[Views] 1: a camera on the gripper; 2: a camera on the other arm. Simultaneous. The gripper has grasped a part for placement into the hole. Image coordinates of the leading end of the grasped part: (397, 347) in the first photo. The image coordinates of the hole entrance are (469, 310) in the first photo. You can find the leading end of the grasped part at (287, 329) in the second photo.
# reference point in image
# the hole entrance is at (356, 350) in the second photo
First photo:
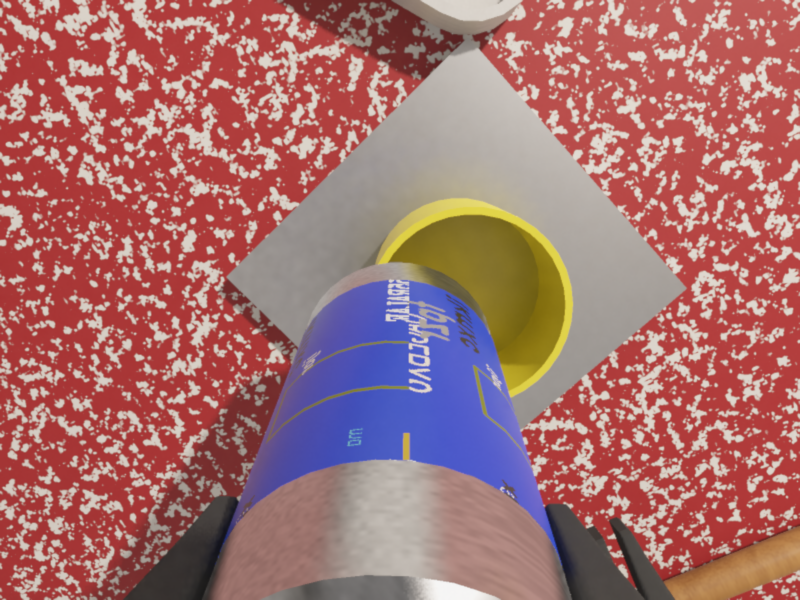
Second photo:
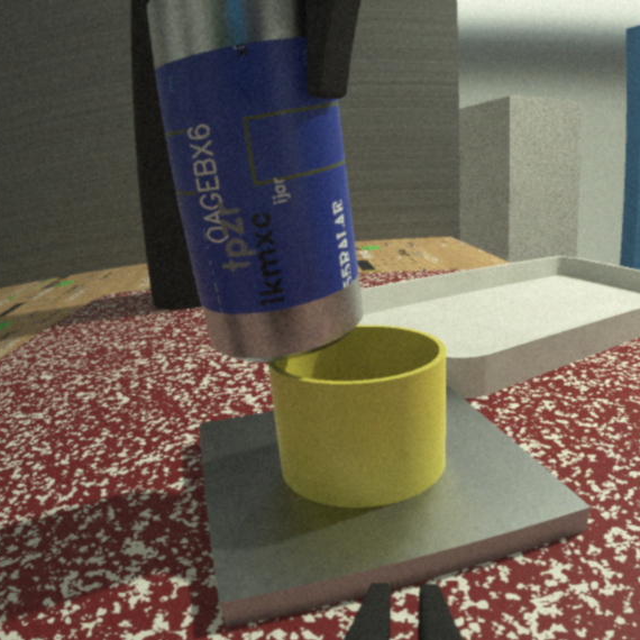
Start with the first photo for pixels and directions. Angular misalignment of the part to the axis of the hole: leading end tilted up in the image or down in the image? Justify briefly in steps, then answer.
Leading end at (397, 347)
50 mm back along its center line: (392, 503)
If it were straight, that would be at (396, 456)
The difference has a component of 49.1 px down in the image
At about 6.79 px/mm, that's 49.1 / 6.79 = 7.2 mm
Its back end leans asin(7.2 / 50) = 8° that way, so its leading end points up in the image
=> Up
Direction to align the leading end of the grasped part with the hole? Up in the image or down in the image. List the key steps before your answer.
Leading end at (397, 347), hole at (469, 310)
Gap along the axis ≈ 6.1 mm
Pushed straight in, it lands at (398, 339)
Its miss has a component of 29.5 px down in the image
Scale that way ≈ 4.41 px/mm
Offset = 29.5 / 4.41 = 6.7 mm
=> Up
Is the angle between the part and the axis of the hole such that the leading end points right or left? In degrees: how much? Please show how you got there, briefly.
Leading end at (397, 347)
50 mm back along its center line: (392, 503)
If it were straight, that would be at (396, 456)
The difference has a component of 4.2 px left
At about 7.42 px/mm, that's 4.2 / 7.42 = 0.6 mm
Its back end leans asin(0.6 / 50) = 1° that way, so its leading end points right
=> 1° right
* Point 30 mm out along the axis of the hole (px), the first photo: (489, 350)
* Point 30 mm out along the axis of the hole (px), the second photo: (350, 230)
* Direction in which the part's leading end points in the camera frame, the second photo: [0.08, 0.84, 0.53]
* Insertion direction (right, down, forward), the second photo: [0.02, 0.91, 0.42]
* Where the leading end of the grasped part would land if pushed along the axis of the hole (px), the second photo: (289, 352)
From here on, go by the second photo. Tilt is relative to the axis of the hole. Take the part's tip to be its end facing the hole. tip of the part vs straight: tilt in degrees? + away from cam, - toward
+7°
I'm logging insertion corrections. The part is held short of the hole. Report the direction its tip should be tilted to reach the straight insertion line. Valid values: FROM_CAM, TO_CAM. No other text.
TO_CAM
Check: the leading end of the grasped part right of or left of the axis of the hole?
Left
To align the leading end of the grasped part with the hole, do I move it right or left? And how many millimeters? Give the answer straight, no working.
16.9 mm right
